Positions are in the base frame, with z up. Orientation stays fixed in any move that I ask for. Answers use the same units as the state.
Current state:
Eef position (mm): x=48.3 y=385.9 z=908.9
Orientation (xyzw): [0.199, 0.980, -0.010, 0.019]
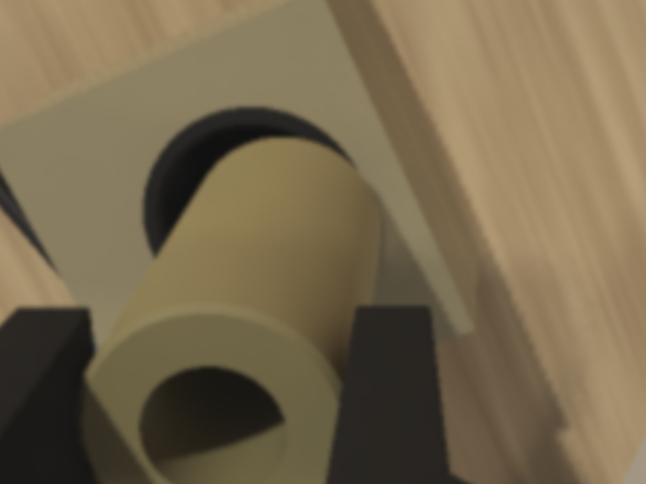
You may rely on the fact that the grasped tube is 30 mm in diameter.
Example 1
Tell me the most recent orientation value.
[0.199, 0.980, -0.010, 0.019]
